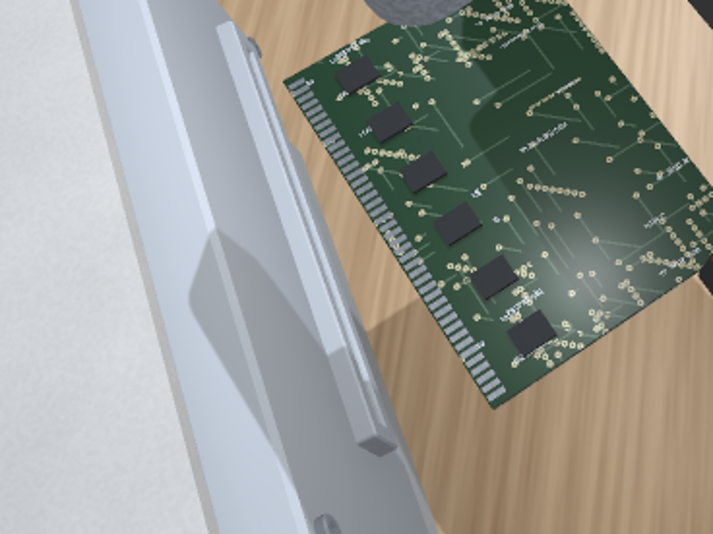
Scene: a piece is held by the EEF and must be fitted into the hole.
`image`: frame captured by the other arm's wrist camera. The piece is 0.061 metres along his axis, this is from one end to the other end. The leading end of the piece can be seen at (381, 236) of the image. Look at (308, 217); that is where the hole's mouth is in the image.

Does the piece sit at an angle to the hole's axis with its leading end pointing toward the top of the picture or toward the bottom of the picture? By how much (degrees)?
7° down
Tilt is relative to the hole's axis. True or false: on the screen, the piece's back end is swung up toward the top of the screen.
True
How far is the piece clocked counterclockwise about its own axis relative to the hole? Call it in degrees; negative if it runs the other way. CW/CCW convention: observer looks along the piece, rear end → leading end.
5
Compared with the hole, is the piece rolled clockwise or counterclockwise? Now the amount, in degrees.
5° counterclockwise
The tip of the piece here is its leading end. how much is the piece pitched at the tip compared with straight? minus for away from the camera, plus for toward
+6°
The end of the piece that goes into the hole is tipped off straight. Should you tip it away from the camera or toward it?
away
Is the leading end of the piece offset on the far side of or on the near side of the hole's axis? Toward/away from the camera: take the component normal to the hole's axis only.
far side
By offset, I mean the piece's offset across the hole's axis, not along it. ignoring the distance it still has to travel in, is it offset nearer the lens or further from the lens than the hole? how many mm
further from the lens, 11 mm
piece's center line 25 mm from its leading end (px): (488, 170)
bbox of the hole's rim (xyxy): [245, 44, 384, 421]
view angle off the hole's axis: 78°
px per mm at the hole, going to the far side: 1.2
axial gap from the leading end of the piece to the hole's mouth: 9 mm
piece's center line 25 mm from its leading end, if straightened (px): (495, 183)
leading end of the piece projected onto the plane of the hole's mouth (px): (341, 254)
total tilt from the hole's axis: 9°
